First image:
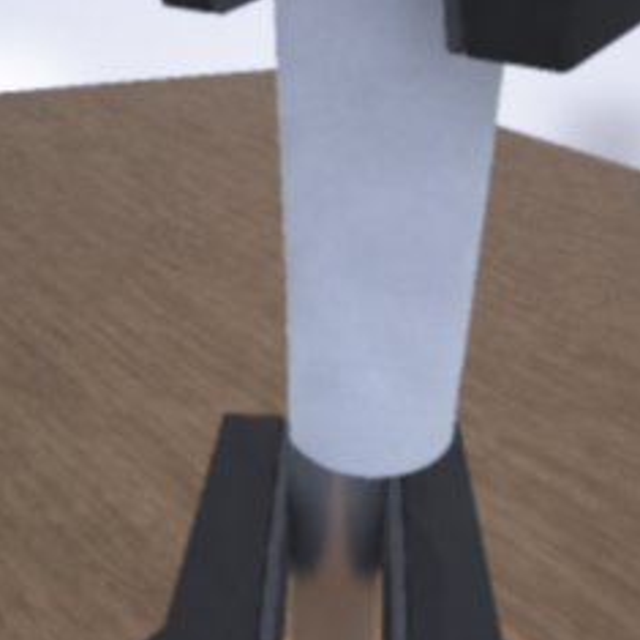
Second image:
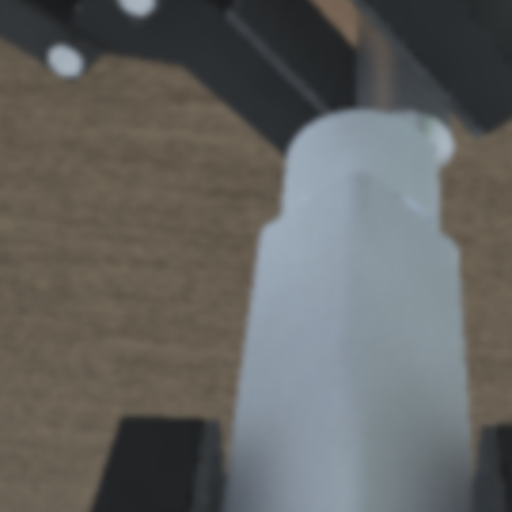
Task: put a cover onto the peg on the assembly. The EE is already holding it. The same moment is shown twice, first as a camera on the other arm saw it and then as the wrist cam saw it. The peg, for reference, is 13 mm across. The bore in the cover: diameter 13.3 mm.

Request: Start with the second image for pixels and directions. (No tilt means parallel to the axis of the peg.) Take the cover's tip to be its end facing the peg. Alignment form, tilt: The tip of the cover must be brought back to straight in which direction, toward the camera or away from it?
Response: The tip must be brought back 2° toward the camera.
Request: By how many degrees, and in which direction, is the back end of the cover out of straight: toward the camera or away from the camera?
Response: 2°, toward the camera
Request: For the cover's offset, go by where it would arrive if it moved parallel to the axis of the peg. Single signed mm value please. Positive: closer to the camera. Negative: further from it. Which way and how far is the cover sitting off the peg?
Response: 0.7
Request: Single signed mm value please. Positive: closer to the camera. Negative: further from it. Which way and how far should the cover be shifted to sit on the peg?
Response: -0.7
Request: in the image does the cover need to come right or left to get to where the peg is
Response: right
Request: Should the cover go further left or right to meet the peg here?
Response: right
